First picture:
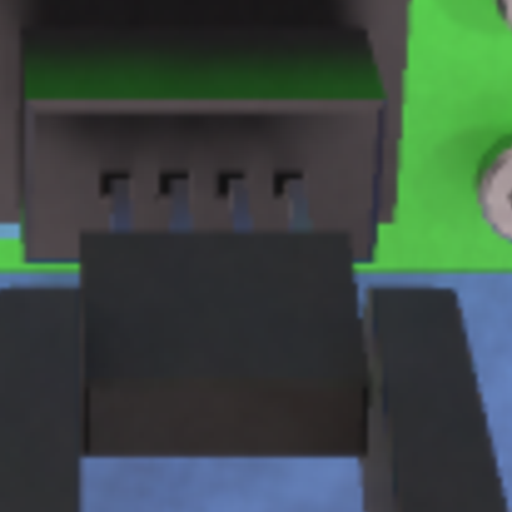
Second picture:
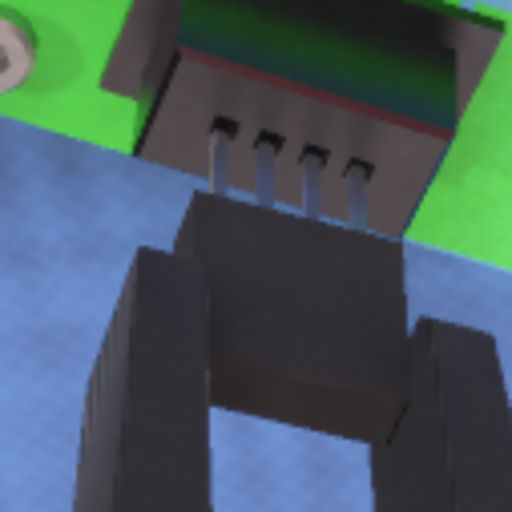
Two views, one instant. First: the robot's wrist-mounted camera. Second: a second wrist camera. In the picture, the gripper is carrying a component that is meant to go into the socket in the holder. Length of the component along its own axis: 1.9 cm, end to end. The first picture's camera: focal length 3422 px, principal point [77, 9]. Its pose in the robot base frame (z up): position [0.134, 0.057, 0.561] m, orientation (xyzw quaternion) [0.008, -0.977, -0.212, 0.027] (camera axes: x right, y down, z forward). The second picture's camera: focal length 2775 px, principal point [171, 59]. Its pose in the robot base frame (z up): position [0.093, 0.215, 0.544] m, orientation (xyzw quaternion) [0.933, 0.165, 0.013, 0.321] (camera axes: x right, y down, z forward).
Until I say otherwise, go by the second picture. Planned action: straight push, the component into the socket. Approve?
Not yet. Tilt the component's rear end 3.0° left, pivoting on its tip. Then push it straight in.

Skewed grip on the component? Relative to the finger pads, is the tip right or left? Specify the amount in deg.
0.0°
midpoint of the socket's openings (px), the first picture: [203, 185]
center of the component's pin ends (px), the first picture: [208, 187]
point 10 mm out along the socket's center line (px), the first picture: [223, 298]
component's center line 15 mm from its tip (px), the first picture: [221, 369]
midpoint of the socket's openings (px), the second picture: [291, 149]
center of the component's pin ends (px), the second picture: [287, 154]
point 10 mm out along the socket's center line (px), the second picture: [282, 274]
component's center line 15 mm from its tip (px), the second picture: [289, 346]
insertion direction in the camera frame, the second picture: [0.08, -0.60, 0.79]
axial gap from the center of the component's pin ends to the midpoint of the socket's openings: 0 mm
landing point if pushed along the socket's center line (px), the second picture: [288, 150]
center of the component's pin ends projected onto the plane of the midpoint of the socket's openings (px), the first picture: [207, 183]
